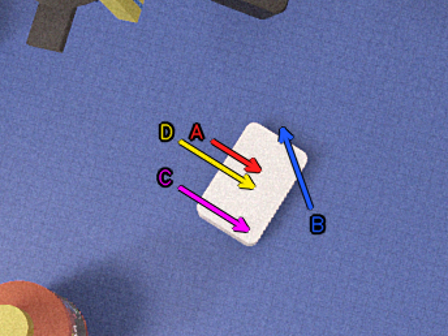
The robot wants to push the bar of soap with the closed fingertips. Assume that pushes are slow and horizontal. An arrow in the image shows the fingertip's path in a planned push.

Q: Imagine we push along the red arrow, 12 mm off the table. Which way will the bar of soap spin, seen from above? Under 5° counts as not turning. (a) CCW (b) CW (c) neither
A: b
